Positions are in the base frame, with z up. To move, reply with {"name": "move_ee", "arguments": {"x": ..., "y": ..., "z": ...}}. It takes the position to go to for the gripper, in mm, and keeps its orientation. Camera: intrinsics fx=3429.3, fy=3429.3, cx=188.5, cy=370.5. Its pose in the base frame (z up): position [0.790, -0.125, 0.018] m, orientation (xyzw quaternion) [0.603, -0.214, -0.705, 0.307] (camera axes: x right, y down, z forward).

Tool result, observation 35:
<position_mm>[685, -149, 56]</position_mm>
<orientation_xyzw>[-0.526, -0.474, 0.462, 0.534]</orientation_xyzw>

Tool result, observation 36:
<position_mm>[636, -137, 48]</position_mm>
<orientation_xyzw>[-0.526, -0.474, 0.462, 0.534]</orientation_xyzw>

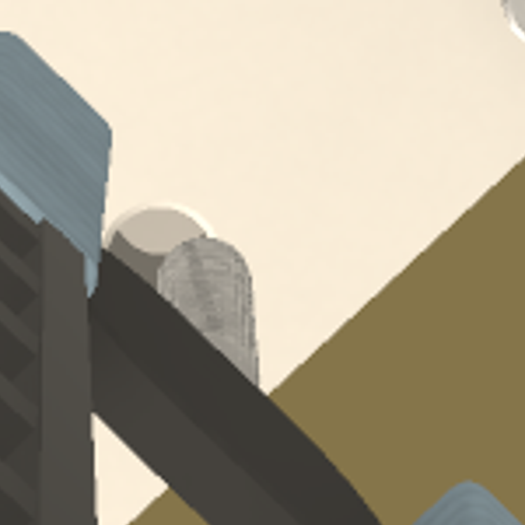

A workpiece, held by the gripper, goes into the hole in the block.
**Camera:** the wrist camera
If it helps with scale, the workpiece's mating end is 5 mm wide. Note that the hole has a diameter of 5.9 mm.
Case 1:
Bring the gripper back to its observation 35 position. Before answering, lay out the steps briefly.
Now at [636, -137, 48]
Move by [49, -12, 8]
x: 636 + 49 = 685
y: -137 - 12 = -149
z: 48 + 8 = 56
Final answer: {"name": "move_ee", "arguments": {"x": 685, "y": -149, "z": 56}}
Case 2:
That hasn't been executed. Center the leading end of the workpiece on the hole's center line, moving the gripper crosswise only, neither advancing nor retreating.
{"name": "move_ee", "arguments": {"x": 636, "y": -137, "z": 51}}
